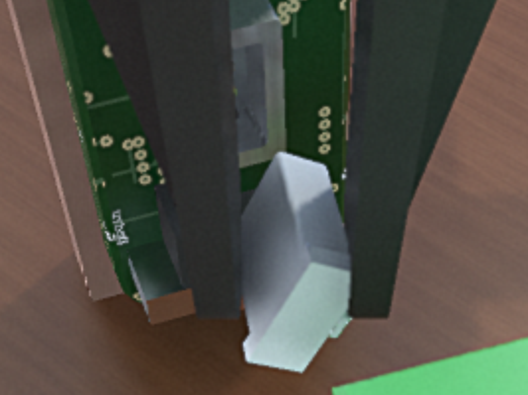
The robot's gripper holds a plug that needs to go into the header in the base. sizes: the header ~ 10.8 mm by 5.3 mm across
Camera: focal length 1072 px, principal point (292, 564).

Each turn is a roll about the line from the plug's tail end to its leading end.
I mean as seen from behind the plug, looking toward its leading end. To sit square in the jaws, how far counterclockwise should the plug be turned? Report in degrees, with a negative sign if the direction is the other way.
27

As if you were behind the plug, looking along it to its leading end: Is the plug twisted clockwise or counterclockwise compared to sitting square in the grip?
clockwise

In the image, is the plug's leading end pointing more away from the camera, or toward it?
away

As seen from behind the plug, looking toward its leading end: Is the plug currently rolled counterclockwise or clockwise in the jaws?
clockwise
